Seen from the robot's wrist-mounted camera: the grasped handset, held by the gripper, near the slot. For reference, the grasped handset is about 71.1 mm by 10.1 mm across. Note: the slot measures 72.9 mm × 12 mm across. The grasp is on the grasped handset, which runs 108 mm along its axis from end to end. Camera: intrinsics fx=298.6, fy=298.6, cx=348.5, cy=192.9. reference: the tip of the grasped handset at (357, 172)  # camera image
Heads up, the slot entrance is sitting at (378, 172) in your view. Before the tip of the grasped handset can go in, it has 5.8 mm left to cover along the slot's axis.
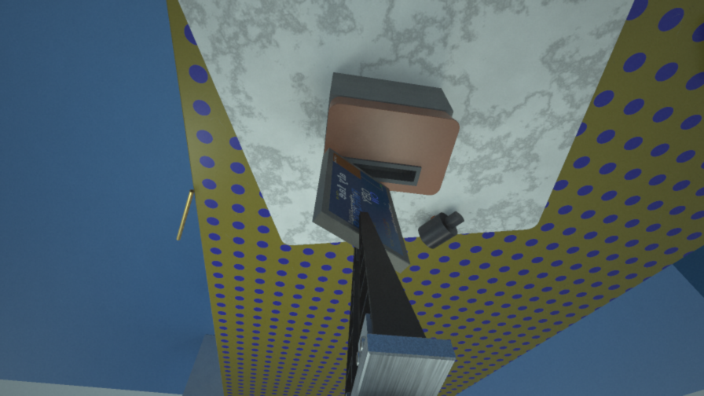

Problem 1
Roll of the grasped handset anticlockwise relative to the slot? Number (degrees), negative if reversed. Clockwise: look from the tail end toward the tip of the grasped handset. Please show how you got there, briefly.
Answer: Across its tip, its midline runs from (326, 151) to (385, 191)
Matched to the slot, that would run from (320, 167) to (393, 176)
So it's rolled about 29° clockwise
So: -29

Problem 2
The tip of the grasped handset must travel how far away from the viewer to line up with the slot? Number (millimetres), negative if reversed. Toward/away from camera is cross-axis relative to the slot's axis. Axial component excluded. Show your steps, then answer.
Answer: Tip at (357, 172), slot at (378, 172)
Gap along the axis ≈ 5.8 mm
Pushed straight in, it lands at (356, 169)
Its miss has a component of 5.9 px toward the viewer
Scale that way ≈ 0.94 px/mm
Offset = 5.9 / 0.94 = 6.3 mm
So: 6.3

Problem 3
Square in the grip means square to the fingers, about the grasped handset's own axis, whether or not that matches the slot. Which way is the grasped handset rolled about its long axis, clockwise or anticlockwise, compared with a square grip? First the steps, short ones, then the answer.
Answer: Across its tip, its midline runs from (326, 151) to (385, 191)
Square in the fingers, that would run from (320, 167) to (393, 176)
So it's rolled about 29° clockwise
So: Clockwise
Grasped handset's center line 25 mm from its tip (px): (358, 184)
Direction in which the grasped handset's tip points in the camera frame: [-0.01, -0.48, 0.88]
